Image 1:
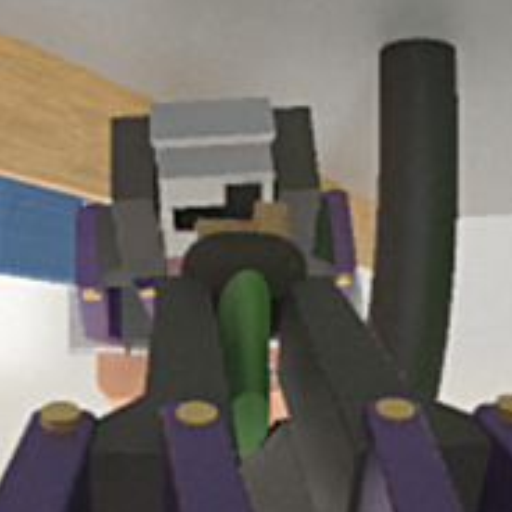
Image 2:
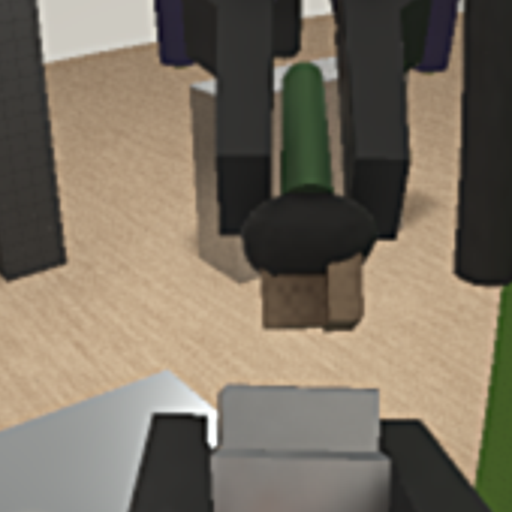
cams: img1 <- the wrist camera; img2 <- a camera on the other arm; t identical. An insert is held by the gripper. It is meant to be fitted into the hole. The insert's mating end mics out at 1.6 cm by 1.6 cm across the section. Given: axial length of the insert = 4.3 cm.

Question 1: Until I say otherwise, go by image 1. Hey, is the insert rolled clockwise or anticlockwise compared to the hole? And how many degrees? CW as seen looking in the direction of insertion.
6° clockwise
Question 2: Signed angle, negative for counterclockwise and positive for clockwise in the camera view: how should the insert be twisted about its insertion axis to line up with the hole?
-6°
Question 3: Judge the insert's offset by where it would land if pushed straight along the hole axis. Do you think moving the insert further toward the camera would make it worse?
Yes
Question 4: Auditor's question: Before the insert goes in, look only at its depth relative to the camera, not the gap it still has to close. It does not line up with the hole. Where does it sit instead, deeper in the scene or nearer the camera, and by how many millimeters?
Nearer the camera, 7.0 mm
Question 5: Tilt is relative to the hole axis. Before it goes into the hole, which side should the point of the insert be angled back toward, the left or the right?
It should be angled back toward the left.
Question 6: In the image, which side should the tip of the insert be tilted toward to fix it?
Left
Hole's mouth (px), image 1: [217, 217]
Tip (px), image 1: [238, 229]
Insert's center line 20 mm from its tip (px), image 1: [242, 313]
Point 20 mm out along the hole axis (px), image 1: [223, 293]
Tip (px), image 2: [310, 327]
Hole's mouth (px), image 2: [292, 390]
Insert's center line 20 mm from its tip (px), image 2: [307, 208]
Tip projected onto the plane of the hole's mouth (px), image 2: [309, 392]
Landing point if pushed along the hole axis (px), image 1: [234, 190]
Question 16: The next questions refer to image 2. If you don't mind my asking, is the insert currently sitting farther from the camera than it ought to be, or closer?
farther
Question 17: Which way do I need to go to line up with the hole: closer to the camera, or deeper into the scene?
Closer to the camera.
